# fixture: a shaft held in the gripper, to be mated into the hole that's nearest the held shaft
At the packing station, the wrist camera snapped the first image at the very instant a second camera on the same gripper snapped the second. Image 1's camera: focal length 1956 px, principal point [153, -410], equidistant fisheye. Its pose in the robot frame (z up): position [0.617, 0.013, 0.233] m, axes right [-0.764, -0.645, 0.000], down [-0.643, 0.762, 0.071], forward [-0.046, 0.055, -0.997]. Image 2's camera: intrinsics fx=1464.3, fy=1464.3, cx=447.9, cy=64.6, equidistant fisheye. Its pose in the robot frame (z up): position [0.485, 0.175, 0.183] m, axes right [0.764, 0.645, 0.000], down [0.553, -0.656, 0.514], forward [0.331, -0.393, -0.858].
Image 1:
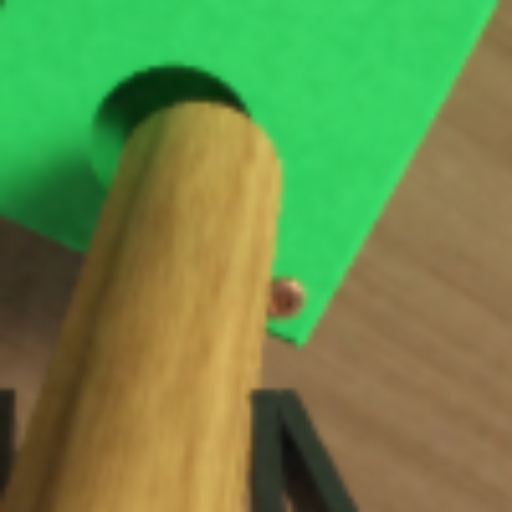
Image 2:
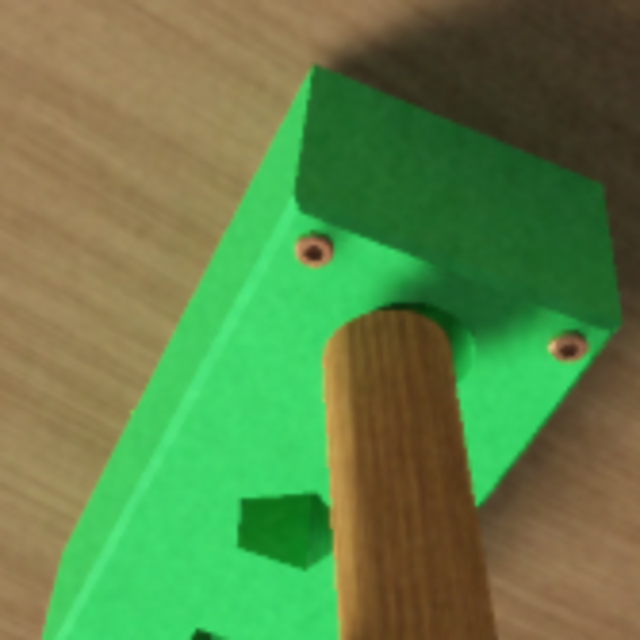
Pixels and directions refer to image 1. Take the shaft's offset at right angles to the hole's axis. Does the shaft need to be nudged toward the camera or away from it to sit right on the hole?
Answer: Toward it

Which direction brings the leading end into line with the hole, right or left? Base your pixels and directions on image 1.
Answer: left

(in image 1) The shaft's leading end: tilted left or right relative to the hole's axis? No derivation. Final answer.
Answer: right

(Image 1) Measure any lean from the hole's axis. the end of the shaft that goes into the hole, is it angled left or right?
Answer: right
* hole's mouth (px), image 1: [172, 143]
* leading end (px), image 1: [199, 178]
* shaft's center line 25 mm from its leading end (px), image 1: [177, 275]
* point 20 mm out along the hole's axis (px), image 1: [173, 213]
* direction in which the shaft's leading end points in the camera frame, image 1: [0.10, -0.08, 0.99]
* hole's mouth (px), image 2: [409, 351]
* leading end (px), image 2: [387, 358]
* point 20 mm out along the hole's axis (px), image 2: [406, 456]
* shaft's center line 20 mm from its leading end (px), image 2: [398, 466]
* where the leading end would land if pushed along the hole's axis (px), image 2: [388, 338]
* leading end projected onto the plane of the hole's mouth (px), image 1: [198, 164]

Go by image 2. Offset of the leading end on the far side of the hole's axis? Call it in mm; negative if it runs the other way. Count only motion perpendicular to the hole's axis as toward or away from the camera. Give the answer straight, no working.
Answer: -2

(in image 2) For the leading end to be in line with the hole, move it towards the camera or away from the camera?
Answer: away
